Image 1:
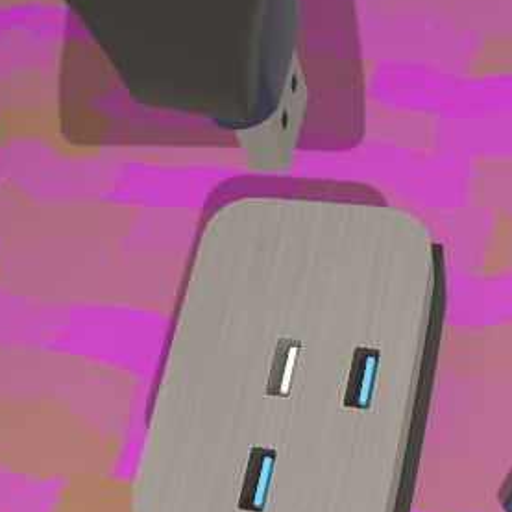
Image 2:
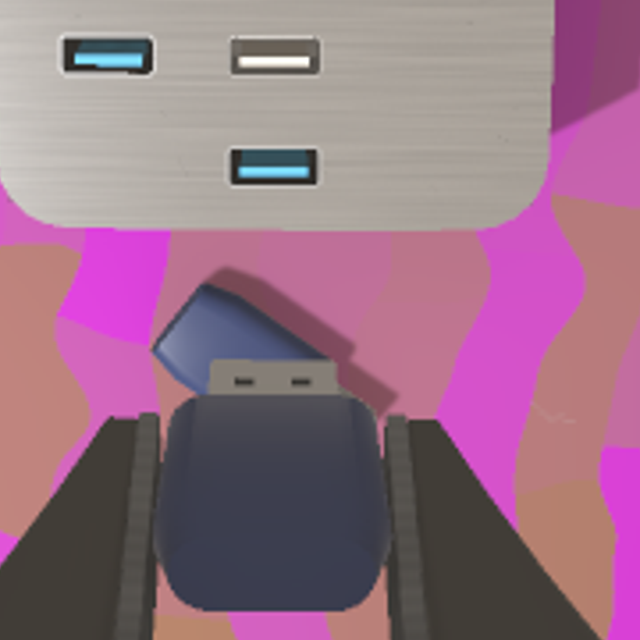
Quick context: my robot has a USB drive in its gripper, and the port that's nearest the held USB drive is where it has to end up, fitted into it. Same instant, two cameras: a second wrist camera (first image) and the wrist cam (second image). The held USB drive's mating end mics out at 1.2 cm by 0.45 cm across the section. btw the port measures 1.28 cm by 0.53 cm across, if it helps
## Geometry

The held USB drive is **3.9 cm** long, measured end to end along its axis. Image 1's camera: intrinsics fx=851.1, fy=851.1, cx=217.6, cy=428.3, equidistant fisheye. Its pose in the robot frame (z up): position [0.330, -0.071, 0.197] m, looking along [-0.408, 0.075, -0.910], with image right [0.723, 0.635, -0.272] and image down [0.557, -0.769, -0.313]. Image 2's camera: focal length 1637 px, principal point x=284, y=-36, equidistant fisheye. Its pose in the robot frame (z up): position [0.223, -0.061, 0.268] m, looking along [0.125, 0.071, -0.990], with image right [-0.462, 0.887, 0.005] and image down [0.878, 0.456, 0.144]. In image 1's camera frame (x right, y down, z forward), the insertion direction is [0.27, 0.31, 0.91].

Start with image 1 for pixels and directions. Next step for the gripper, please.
It's lined up and straight, so guide it straight in.
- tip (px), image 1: x=280, y=131
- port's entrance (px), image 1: x=361, y=377
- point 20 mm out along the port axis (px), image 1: x=348, y=335
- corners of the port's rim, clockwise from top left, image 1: x=354, y=346, x=380, y=349, x=369, y=409, x=342, y=406
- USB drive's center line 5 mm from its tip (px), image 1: x=271, y=104
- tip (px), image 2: x=272, y=380
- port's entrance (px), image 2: x=273, y=167
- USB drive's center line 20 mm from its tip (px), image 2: x=272, y=469
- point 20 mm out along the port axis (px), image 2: x=273, y=207
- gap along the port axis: 77.8 mm
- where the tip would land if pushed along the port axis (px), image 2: x=273, y=168
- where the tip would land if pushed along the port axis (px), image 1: x=363, y=377
